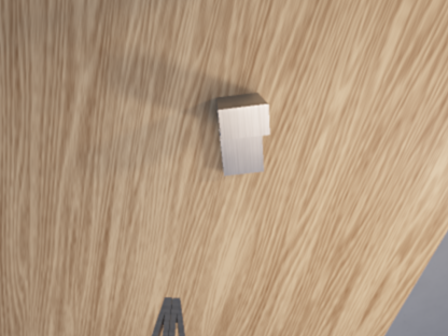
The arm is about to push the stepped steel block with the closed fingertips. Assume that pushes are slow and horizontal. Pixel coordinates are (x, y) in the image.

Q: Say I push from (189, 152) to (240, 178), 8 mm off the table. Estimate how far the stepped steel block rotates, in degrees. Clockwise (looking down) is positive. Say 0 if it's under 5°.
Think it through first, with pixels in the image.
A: In the image, it goes mostly right.
The center of mass is at (241, 125). Projected to the push's height, it's at (239, 121).
The push's line passes below the center of mass.
Pushing right, below the center of mass, turns it counterclockwise.
Answer: -18
